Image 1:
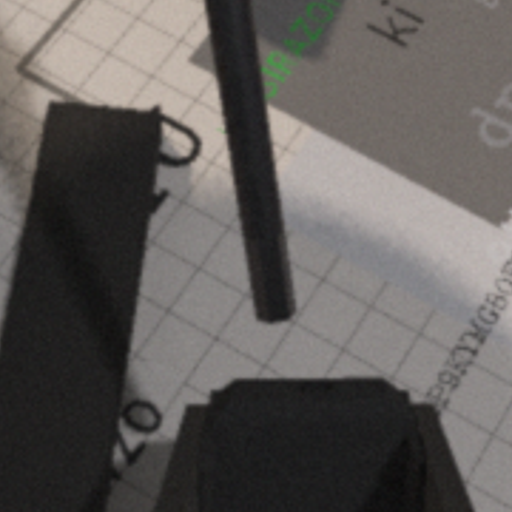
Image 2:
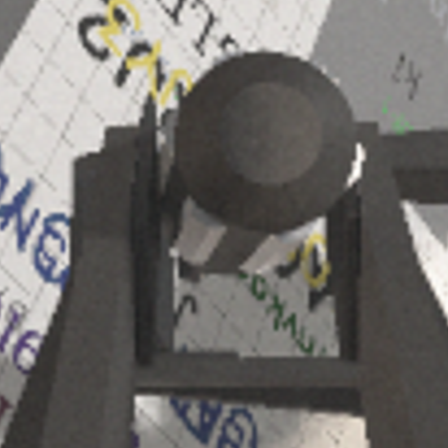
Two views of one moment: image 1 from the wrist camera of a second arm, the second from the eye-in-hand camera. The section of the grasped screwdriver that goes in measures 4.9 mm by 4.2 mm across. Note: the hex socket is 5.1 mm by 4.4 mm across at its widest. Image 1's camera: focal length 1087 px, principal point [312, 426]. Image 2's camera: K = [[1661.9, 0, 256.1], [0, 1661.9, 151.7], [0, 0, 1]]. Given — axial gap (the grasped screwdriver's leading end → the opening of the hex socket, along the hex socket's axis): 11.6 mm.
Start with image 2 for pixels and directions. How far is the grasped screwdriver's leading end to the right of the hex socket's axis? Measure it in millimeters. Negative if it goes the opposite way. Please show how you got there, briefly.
Tip at [193, 265], hex socket at [114, 253]
Gap along the axis ≈ 11.6 mm
Pushed straight in, it lands at [194, 285]
Its miss has a component of 80.8 px to the right
Scale that way ≈ 7.4 px/mm
Offset = 80.8 / 7.4 = 10.9 mm
So: +10.9
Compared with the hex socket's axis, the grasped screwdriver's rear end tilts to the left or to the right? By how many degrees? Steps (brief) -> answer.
Tip at [193, 265]
50 mm back along its center line: [221, 217]
If it were straight, that would be at [182, 151]
The difference has a component of 39.8 px to the right
At about 10.1 px/mm, that's 39.8 / 10.1 = 3.9 mm
Its rear end leans asin(3.9 / 50) = 4° that way, so its tip points to the left
So: right, 4°
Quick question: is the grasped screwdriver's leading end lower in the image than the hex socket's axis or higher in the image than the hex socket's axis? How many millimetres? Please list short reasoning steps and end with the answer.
Tip at [193, 265], hex socket at [114, 253]
Gap along the axis ≈ 11.6 mm
Pushed straight in, it lands at [194, 285]
Its miss has a component of 32.0 px toward the bottom of the picture
Scale that way ≈ 7.22 px/mm
Offset = 32.0 / 7.22 = 4.4 mm
So: lower, 4.4 mm
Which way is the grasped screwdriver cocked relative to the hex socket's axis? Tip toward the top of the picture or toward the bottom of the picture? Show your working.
Tip at [193, 265]
50 mm back along its center line: [221, 217]
If it were straight, that would be at [182, 151]
The difference has a component of 64.3 px toward the bottom of the picture
At about 9.7 px/mm, that's 64.3 / 9.7 = 6.6 mm
Its rear end leans asin(6.6 / 50) = 8° that way, so its tip points toward the top of the picture
So: up
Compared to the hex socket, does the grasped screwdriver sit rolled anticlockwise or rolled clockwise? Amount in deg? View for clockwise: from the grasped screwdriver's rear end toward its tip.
Hard to tell from this view: probably between 2° clockwise and 27° anticlockwise. A closer look or another angle would help.
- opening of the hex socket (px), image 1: [315, 386]
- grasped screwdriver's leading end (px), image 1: [276, 318]
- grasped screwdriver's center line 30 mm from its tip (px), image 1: [234, 45]
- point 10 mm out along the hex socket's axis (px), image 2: [109, 235]
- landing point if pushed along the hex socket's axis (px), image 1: [278, 413]
